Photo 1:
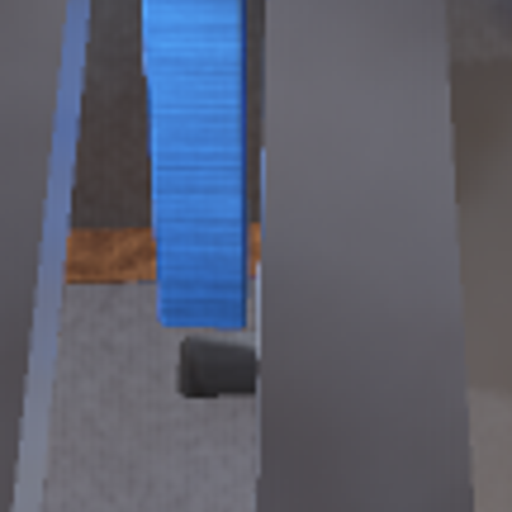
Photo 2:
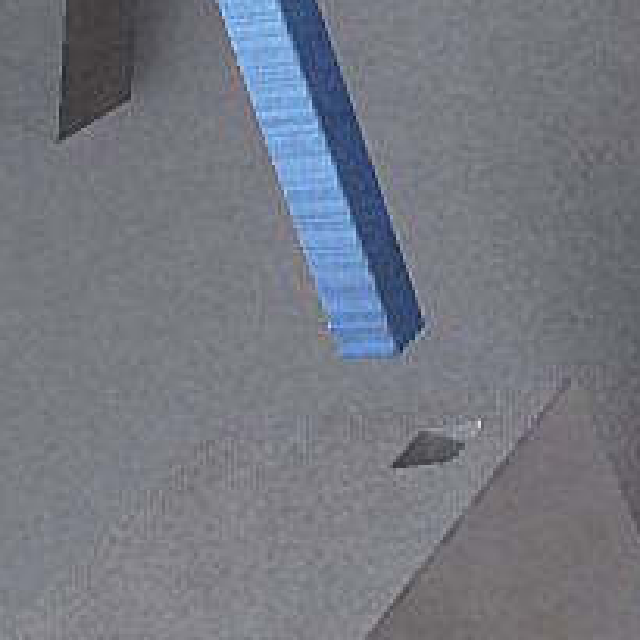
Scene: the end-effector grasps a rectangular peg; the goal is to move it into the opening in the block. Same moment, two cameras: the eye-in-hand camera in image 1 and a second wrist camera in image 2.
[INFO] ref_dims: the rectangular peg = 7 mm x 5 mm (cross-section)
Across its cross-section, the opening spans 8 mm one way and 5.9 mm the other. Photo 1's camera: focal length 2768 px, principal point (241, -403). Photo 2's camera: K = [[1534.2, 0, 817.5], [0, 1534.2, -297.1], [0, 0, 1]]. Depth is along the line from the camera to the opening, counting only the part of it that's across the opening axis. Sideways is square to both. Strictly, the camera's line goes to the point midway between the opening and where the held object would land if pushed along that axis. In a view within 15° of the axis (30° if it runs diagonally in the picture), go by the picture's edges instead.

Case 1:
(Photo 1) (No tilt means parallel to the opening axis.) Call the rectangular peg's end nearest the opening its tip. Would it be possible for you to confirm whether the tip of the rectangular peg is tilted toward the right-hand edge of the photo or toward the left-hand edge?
It is tilted toward the left-hand edge.

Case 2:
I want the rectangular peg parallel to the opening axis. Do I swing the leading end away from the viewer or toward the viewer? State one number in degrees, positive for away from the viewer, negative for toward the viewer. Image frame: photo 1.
-3.9

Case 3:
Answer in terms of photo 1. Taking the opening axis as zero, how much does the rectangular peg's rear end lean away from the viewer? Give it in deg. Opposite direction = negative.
-3.9

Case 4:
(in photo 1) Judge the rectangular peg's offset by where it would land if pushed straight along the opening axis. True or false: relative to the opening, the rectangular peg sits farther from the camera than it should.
False

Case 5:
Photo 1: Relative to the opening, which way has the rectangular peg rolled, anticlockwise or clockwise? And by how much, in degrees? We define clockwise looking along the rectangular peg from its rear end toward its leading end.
0.0 degrees
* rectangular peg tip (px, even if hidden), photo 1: (204, 302)
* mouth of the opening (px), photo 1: (225, 364)
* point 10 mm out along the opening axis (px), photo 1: (208, 303)
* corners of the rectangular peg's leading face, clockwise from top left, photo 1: (168, 279), (242, 281), (240, 326), (165, 324)
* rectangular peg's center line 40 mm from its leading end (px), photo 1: (195, 24)
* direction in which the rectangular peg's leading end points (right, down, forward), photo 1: [0.01, 0.68, 0.73]
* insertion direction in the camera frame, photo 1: [0.13, 0.70, 0.70]
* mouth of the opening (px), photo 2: (436, 445)
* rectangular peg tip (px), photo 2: (384, 343)
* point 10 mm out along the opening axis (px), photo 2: (397, 353)
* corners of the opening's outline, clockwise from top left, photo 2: (422, 429), (485, 420), (451, 461), (386, 470)
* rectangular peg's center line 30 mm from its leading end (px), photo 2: (286, 56)
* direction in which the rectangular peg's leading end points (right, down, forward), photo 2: [0.25, 0.95, 0.17]
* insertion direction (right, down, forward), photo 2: [0.36, 0.93, 0.09]
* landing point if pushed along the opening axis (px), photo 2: (430, 451)
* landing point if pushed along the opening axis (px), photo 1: (224, 374)
